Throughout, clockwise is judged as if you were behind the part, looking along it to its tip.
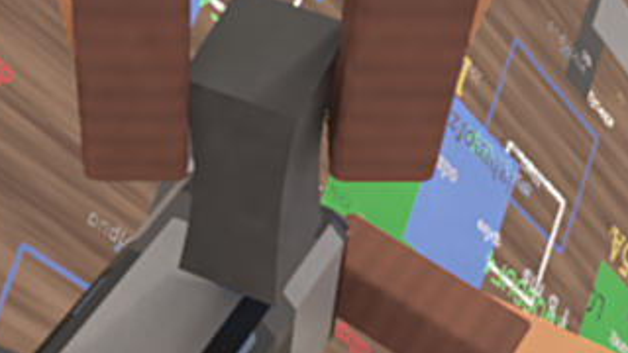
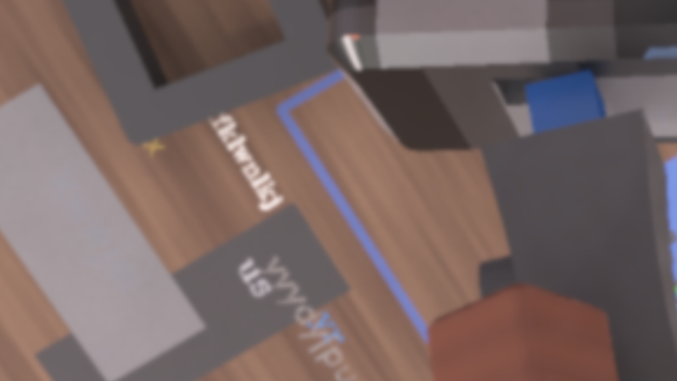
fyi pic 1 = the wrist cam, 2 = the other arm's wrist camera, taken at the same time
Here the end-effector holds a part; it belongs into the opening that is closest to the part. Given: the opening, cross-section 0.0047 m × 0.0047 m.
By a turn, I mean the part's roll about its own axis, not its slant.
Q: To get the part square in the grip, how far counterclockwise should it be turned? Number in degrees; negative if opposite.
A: 25
